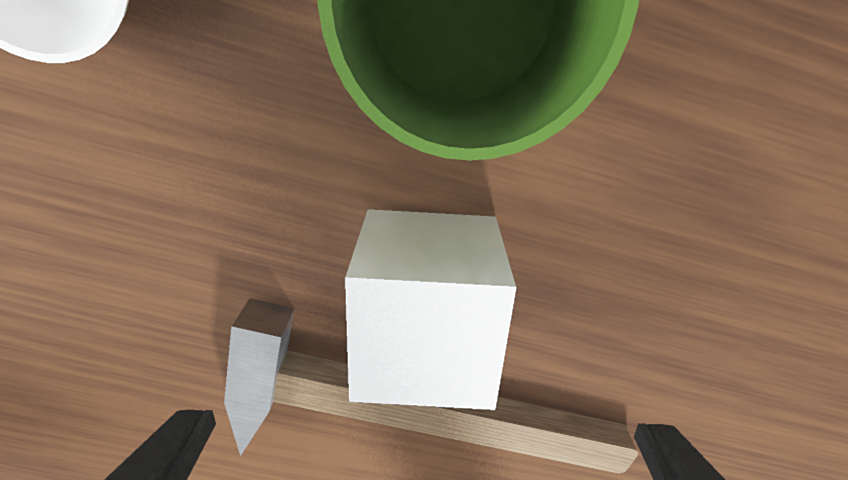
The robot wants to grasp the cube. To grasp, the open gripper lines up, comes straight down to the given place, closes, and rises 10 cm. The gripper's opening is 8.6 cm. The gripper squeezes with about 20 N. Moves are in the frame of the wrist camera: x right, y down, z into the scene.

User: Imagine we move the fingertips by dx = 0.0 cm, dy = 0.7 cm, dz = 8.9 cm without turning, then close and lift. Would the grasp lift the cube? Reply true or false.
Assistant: false
